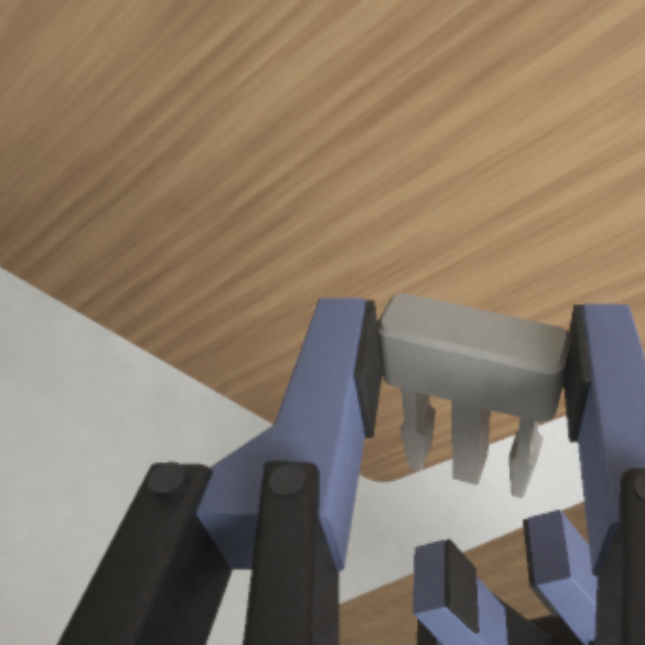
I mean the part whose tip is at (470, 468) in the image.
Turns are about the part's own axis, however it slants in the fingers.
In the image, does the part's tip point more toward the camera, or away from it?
Away
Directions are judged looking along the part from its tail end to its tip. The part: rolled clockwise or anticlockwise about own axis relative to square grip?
Clockwise
